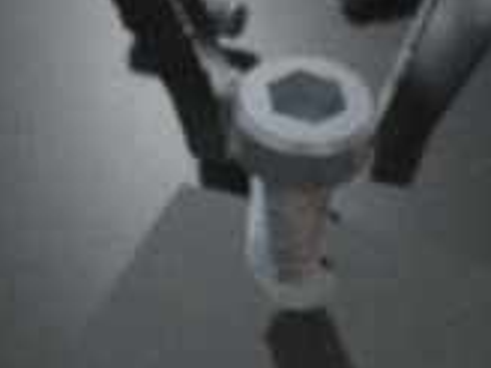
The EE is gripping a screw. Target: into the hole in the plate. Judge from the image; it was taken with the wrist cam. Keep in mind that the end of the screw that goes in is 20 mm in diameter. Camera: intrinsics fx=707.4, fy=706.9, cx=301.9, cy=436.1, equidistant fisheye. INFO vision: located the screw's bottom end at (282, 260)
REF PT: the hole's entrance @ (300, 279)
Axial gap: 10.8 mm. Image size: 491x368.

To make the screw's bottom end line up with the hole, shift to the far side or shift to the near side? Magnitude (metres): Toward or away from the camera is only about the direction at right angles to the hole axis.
Far side, 0.001 m
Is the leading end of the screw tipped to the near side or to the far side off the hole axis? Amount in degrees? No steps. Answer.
Far side, 5 degrees
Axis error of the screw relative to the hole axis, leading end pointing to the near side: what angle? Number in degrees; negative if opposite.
-5
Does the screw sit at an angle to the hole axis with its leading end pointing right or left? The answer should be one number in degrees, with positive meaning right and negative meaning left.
-8
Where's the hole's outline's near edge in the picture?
(303, 309)
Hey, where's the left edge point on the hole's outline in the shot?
(264, 282)
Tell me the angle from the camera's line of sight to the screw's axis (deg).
35 degrees
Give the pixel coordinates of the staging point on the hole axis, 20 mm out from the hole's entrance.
(298, 234)
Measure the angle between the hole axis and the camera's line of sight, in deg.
38 degrees
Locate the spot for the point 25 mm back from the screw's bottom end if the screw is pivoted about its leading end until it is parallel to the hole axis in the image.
(277, 197)
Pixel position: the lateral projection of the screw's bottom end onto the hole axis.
(299, 255)
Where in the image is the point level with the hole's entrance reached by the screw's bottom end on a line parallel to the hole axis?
(284, 283)
